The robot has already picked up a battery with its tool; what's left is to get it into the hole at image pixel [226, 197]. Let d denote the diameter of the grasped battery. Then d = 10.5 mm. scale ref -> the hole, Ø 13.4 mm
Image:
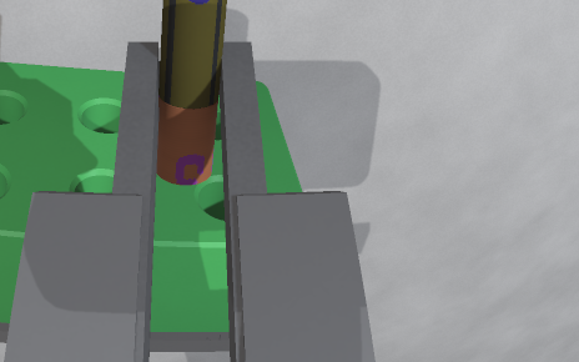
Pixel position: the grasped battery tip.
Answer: (183, 171)
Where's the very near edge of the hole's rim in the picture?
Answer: (223, 217)
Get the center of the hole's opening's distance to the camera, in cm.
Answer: 14.0 cm
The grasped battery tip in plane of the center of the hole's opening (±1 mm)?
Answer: No
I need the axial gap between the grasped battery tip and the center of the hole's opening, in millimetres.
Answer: 23.1 mm
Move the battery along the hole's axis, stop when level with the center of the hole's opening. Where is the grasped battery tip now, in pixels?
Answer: (168, 249)
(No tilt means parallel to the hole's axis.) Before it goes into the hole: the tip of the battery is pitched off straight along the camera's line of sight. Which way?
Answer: Toward the lens
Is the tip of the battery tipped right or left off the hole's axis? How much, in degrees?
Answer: Right, 6°
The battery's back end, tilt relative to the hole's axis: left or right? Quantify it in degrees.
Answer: Left, 6°
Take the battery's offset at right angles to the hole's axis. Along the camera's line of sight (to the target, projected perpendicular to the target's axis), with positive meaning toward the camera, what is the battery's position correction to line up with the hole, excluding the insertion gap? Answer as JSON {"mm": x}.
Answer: {"mm": -19.9}
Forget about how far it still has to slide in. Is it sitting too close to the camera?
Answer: Yes
